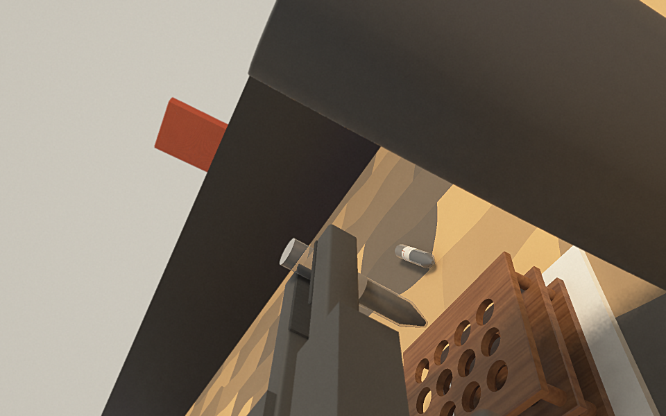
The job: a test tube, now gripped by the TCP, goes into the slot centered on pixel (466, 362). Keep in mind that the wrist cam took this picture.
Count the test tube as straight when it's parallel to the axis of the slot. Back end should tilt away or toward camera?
away
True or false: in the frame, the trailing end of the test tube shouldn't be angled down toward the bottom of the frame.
False
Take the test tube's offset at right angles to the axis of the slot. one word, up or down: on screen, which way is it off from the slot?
up
